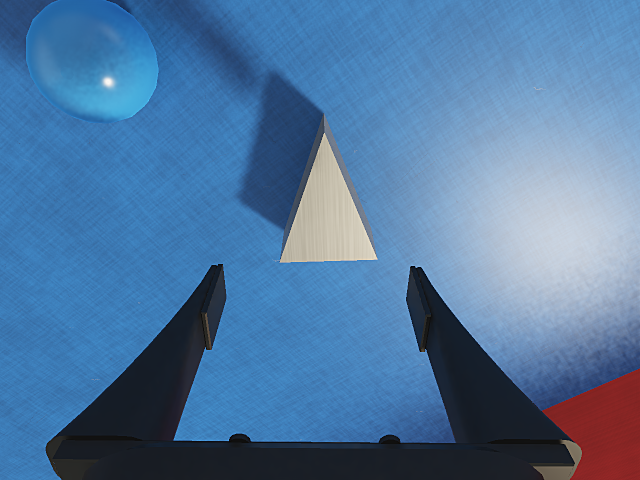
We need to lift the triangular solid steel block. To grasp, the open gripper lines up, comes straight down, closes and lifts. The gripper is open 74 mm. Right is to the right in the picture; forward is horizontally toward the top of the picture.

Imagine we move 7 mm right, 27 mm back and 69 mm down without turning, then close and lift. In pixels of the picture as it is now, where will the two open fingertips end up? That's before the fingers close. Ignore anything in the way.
(265, 250) and (396, 251)

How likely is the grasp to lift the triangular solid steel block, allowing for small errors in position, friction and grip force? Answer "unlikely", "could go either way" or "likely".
likely

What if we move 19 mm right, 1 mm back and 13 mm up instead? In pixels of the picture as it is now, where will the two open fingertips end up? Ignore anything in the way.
(268, 302) and (462, 304)

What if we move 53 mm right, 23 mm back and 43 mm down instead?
(348, 270) and (493, 271)

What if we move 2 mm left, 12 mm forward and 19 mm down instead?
(226, 232) and (398, 234)

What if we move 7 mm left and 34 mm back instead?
(218, 344) and (385, 345)

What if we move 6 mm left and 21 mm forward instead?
(202, 235) and (396, 237)

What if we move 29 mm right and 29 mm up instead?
(293, 329) and (505, 331)
